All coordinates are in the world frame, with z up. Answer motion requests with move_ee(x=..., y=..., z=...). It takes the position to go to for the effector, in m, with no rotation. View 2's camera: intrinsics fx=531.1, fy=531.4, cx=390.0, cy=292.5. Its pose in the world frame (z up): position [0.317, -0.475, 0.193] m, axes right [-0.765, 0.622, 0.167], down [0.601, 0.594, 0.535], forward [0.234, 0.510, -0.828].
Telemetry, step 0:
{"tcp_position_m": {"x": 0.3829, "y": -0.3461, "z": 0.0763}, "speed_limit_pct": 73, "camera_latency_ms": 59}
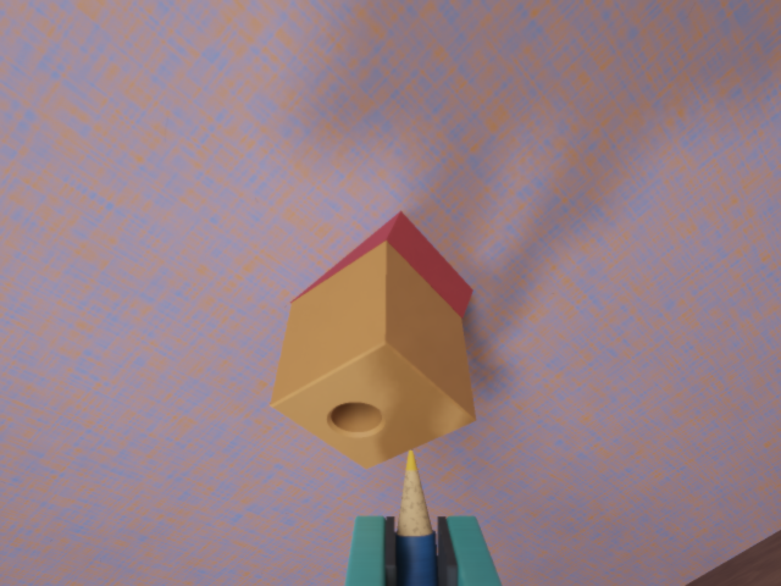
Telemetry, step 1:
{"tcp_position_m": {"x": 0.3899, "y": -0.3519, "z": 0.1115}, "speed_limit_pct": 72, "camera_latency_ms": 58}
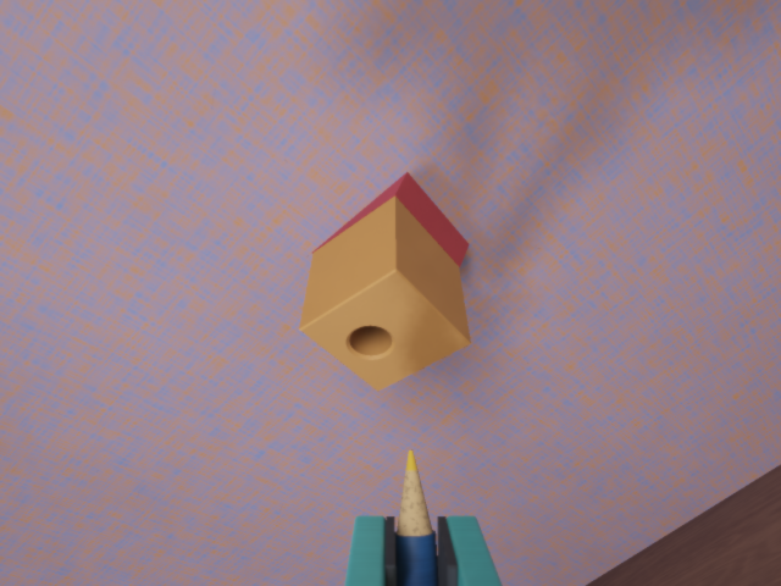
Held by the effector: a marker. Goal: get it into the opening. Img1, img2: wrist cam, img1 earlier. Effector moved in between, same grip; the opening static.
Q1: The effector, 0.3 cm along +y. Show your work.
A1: Now at {"x": 0.3899, "y": -0.3519, "z": 0.1115}
Move by {"x": 0.0000, "y": 0.0030, "z": 0.0000}
x: 0.3899 + 0.0000 = 0.3899
y: -0.3519 + 0.0030 = -0.3489
z: 0.1115 + 0.0000 = 0.1115
Answer: move_ee(x=0.3899, y=-0.3489, z=0.1115)
